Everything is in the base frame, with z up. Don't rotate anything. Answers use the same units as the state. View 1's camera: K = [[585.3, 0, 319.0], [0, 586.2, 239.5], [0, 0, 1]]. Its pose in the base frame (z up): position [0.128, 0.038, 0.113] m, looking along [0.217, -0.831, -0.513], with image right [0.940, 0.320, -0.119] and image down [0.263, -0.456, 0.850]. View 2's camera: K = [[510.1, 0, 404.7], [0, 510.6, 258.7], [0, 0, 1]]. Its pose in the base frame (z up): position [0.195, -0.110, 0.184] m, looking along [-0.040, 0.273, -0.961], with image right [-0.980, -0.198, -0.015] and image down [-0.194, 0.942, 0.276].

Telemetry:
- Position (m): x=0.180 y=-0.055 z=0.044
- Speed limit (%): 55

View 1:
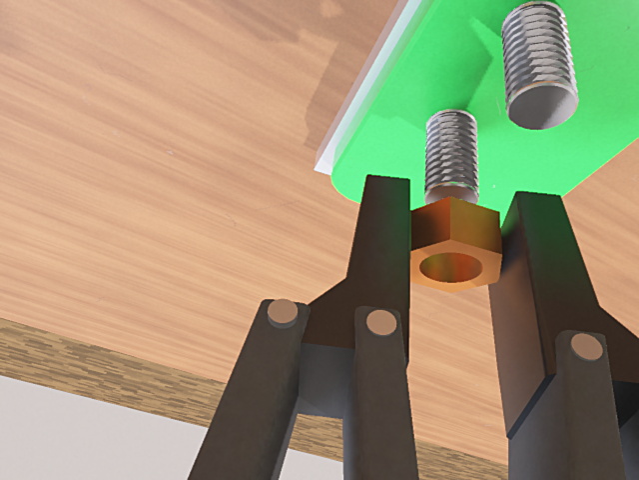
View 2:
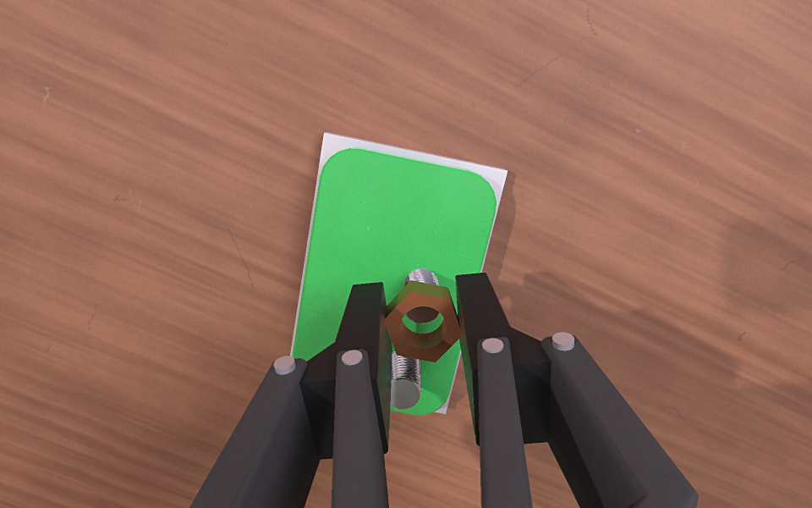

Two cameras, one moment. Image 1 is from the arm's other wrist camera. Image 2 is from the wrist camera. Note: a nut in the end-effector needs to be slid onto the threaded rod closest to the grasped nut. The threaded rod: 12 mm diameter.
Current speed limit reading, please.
55%
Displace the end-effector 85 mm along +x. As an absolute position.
x=0.265 y=-0.055 z=0.044
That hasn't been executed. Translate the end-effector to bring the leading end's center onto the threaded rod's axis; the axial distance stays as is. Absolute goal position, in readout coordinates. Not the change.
x=0.180 y=-0.055 z=0.044
